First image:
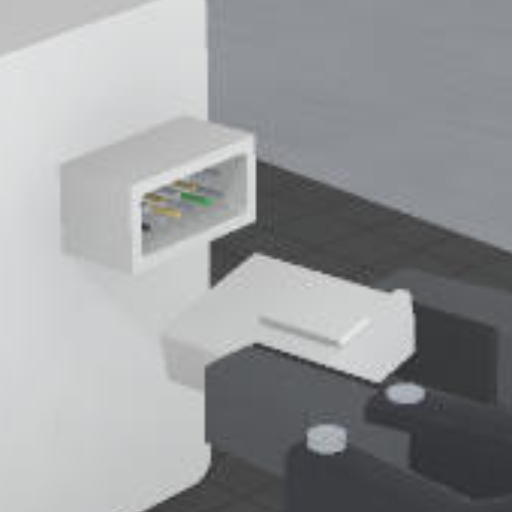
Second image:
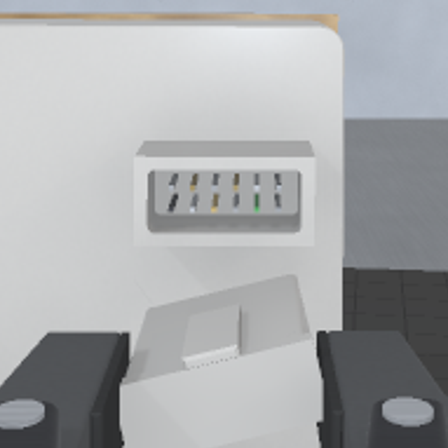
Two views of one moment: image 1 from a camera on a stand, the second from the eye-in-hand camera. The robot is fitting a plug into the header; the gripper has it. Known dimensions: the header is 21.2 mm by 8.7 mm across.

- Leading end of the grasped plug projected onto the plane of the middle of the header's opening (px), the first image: (198, 311)
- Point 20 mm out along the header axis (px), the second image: (219, 240)
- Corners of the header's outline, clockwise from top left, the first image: (140, 195), (246, 151), (246, 212), (141, 258)

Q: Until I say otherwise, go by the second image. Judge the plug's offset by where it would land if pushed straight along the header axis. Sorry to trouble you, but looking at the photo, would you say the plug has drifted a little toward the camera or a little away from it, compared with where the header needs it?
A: away

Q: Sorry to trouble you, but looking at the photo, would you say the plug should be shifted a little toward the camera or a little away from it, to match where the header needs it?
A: toward
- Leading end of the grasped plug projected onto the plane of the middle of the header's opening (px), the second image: (228, 314)
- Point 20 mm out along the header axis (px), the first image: (312, 239)

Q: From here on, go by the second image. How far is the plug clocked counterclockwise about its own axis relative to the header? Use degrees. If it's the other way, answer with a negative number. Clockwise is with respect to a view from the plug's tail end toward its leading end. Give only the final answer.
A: 13.6
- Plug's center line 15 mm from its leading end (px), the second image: (224, 364)
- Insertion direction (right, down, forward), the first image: [-0.73, -0.29, 0.62]
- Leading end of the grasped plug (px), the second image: (227, 320)
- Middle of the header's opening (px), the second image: (224, 201)
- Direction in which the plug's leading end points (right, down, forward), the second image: [-0.03, -0.02, 1.00]
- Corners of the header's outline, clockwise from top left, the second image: (147, 169), (301, 169), (301, 232), (147, 233)
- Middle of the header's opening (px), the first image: (194, 204)
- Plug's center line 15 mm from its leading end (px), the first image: (299, 344)
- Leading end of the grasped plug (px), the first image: (212, 316)

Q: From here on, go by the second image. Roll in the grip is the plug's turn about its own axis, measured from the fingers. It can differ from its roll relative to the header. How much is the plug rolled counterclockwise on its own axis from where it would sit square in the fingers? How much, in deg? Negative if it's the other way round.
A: 13.6
